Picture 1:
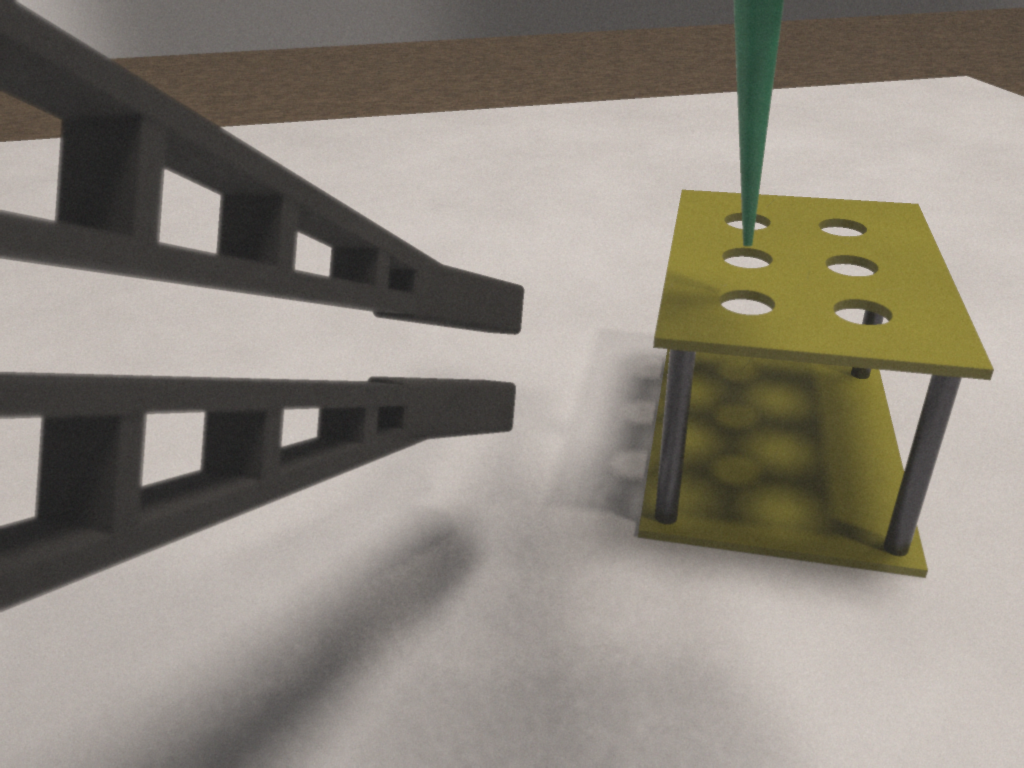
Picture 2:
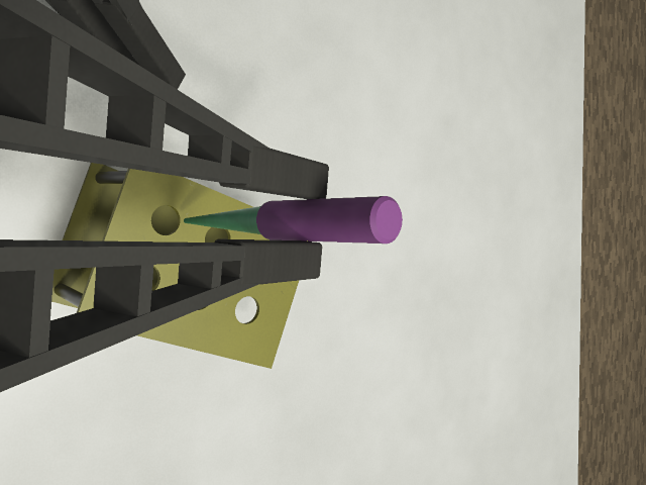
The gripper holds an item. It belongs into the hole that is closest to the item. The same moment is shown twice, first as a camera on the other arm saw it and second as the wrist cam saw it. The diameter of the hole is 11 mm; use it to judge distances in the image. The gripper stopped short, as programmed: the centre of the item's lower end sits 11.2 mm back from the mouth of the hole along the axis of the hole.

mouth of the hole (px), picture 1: [747, 301]
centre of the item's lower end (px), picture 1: [747, 245]
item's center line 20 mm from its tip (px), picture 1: [752, 142]
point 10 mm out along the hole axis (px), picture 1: [753, 256]
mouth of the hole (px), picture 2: [165, 220]
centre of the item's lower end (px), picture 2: [185, 220]
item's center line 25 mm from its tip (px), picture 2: [225, 220]
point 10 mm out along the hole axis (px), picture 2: [177, 221]
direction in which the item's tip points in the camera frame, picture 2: [-0.67, -0.02, 0.74]
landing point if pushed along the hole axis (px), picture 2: [172, 219]
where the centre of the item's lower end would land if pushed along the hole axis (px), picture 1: [740, 296]
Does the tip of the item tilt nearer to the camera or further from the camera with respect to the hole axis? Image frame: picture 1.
nearer
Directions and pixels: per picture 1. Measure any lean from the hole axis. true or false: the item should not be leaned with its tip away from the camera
false
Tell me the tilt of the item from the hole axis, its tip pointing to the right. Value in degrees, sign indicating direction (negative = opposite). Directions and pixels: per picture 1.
5
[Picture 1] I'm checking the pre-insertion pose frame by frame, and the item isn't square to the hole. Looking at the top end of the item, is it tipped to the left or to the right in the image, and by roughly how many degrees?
To the left, about 5°
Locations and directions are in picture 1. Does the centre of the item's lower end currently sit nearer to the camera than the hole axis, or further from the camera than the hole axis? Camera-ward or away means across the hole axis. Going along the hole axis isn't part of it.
further
